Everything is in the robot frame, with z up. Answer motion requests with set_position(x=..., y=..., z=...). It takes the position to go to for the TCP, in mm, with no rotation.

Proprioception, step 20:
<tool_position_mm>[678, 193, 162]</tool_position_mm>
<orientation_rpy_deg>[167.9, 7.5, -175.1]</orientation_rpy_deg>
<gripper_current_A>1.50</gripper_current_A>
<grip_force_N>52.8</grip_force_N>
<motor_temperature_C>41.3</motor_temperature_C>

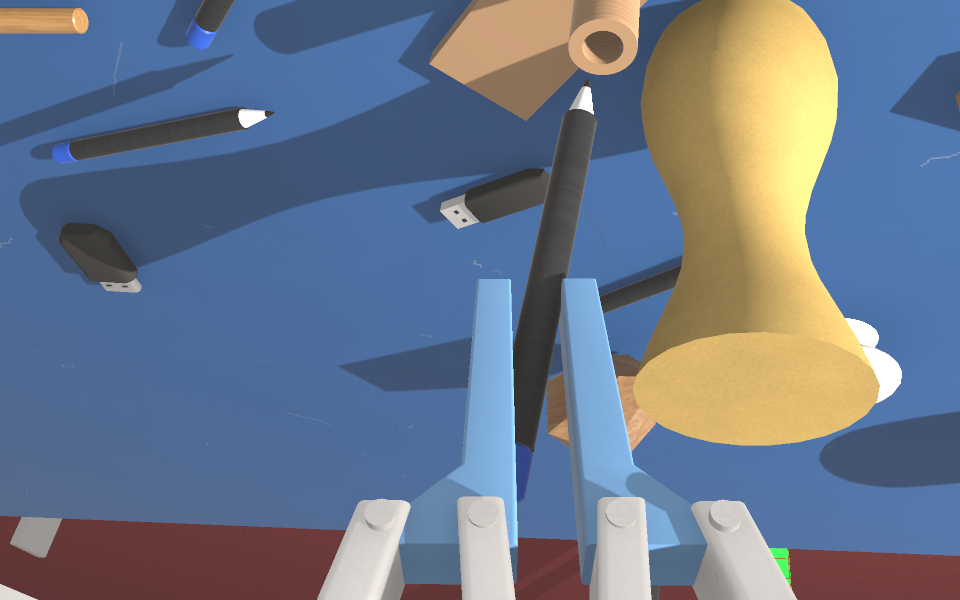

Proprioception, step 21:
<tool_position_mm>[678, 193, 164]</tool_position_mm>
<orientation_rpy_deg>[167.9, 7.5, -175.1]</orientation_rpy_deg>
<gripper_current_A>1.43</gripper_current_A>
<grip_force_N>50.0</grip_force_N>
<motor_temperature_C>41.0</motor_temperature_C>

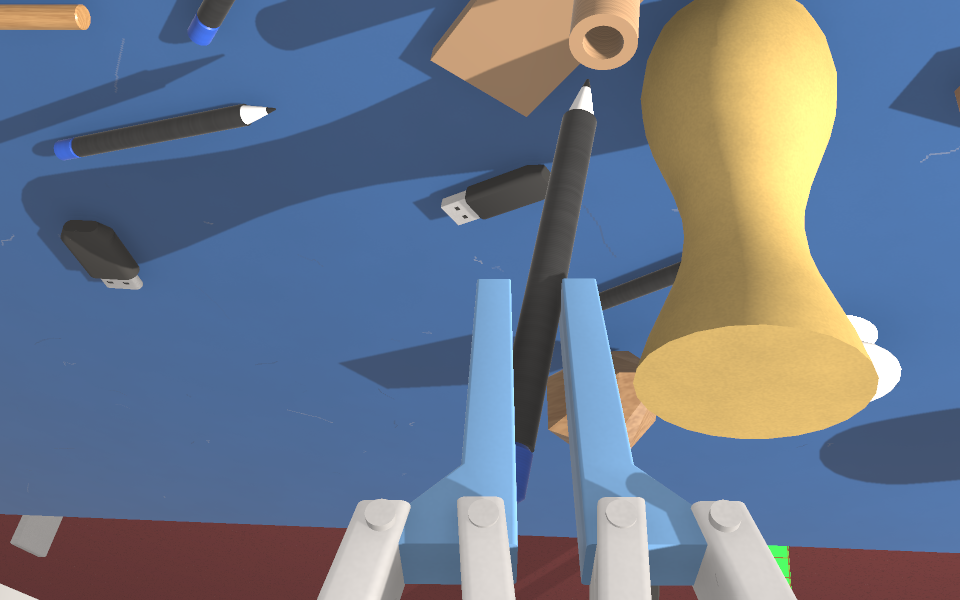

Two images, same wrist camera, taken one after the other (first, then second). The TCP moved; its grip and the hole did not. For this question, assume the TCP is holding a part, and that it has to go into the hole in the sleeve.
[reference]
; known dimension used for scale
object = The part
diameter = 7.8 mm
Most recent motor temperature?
41.0 C

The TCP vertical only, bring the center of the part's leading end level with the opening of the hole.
set_position(x=678, y=193, z=155)
